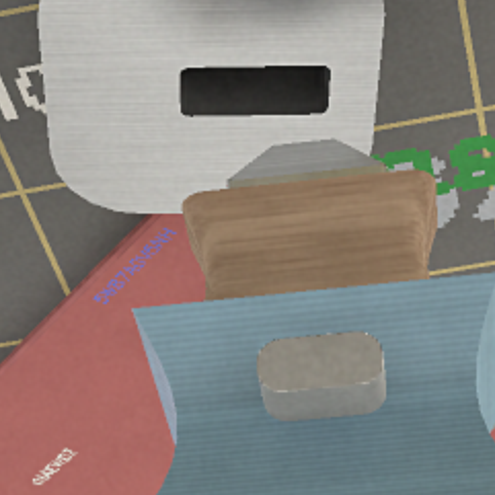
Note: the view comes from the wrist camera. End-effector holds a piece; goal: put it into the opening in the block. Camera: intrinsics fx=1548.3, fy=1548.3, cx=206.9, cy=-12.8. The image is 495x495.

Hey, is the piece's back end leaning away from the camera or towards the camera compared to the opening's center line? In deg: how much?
7 degrees away
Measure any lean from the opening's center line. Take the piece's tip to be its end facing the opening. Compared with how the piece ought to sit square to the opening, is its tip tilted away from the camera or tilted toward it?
Toward it
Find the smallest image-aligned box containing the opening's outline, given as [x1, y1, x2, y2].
[179, 65, 331, 116]
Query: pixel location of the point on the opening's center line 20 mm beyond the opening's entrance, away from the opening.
[264, 231]
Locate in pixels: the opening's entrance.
[254, 91]
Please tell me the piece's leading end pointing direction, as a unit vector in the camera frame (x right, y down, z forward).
[-0.03, -0.73, 0.69]
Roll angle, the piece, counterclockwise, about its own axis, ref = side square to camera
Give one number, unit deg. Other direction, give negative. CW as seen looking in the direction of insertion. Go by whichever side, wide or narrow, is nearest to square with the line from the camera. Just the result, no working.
2
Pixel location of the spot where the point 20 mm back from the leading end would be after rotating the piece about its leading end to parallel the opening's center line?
[320, 307]
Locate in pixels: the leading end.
[304, 150]
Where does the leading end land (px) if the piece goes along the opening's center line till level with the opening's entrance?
[297, 75]
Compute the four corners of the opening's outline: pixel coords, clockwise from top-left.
[179, 67], [331, 65], [327, 114], [180, 116]
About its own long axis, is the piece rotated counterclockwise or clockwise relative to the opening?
Counterclockwise
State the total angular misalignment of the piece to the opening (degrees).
7
